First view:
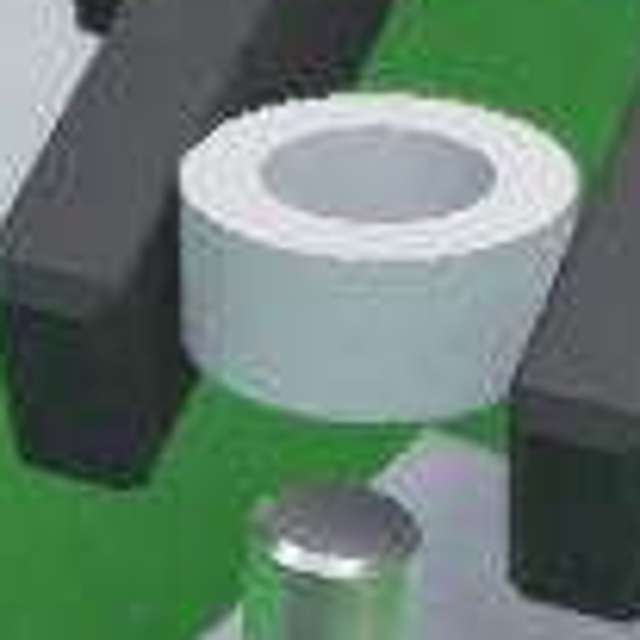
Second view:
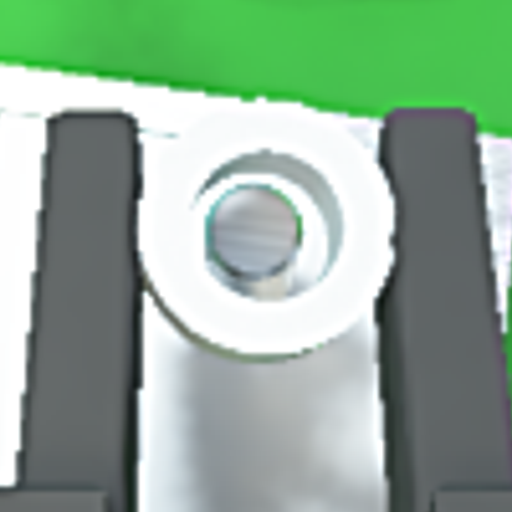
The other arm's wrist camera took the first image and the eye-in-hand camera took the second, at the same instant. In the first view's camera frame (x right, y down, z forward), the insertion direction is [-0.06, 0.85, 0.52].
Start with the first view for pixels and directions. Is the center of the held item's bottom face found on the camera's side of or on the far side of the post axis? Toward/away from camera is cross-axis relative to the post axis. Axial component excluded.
far side
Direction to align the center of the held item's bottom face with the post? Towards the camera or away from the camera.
towards
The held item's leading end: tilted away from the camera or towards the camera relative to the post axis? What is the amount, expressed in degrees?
towards, 1 degree
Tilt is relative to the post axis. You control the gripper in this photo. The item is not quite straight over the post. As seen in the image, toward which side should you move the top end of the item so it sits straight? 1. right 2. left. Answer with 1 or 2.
1
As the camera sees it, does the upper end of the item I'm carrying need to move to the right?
Yes
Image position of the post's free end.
[338, 518]
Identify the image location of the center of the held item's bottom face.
[373, 334]
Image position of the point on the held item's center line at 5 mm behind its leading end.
[376, 246]
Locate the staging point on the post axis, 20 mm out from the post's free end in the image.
[375, 173]
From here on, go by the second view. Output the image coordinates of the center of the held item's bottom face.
[255, 244]
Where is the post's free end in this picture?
[253, 229]
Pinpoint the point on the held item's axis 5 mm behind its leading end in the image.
[262, 233]
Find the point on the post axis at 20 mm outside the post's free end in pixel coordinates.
[258, 184]
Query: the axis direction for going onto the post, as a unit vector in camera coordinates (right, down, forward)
[0.00, 0.22, 0.98]
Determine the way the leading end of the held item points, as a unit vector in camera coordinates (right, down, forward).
[-0.08, 0.22, 0.97]
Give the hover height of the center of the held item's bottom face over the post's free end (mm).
9.6 mm
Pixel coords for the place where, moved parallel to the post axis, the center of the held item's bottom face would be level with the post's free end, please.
[253, 261]
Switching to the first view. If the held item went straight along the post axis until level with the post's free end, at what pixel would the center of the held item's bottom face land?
[356, 493]
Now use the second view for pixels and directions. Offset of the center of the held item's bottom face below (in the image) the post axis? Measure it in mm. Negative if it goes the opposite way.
2.9
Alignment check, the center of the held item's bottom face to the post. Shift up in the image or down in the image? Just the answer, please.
up
